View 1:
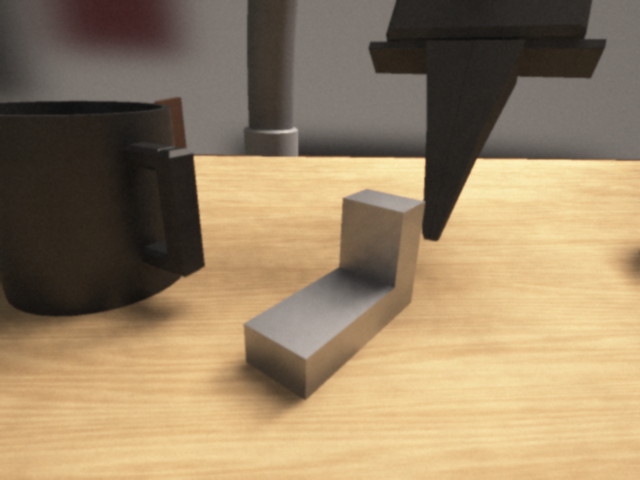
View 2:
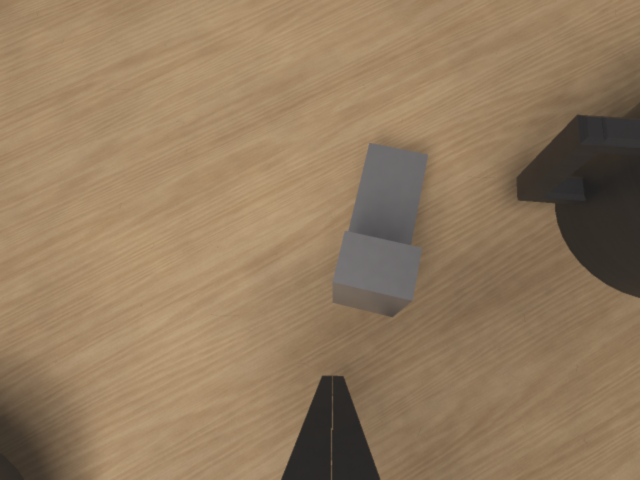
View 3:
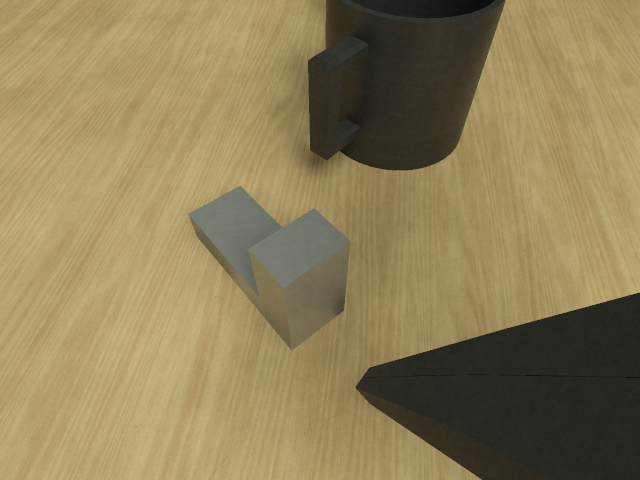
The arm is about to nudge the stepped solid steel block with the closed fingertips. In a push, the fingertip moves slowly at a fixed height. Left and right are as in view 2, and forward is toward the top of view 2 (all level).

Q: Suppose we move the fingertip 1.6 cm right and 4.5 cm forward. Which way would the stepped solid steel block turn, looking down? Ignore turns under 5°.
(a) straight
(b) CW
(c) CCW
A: a

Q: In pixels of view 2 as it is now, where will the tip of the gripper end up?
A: [368, 275]

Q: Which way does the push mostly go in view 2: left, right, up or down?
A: up

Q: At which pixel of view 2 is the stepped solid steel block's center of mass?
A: [378, 241]

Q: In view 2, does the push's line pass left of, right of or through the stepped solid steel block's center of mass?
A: Through it
